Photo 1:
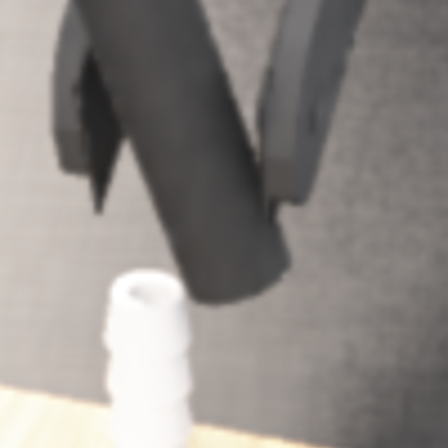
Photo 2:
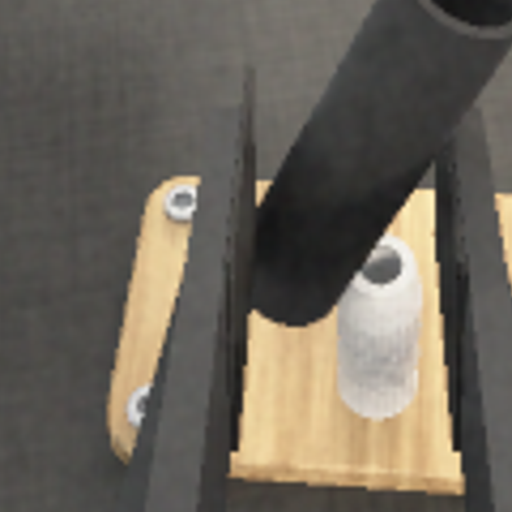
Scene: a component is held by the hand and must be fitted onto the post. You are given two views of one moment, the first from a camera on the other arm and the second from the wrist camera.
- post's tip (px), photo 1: (147, 291)
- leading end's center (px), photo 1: (240, 276)
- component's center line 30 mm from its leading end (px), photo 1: (153, 43)
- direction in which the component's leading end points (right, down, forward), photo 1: [0.30, 0.74, 0.60]
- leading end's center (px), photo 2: (286, 272)
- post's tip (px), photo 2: (380, 264)
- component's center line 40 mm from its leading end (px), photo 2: (415, 67)
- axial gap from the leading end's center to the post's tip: 2 mm
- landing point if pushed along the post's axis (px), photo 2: (287, 283)
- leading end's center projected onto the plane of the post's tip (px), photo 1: (240, 293)

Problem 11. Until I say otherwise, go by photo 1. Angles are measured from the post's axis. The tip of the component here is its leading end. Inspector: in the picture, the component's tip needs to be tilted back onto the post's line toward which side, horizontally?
Left

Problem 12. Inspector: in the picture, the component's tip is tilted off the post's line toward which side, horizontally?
Right

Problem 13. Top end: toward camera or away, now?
away

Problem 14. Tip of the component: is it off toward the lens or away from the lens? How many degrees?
Toward the lens, 5°

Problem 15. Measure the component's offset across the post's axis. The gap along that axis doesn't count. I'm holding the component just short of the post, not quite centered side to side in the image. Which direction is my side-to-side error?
Rightward.

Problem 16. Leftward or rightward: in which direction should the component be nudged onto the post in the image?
Leftward

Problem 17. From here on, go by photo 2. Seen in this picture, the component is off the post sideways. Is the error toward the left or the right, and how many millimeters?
Toward the left, 11 mm

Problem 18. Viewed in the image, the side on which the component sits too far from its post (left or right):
Left
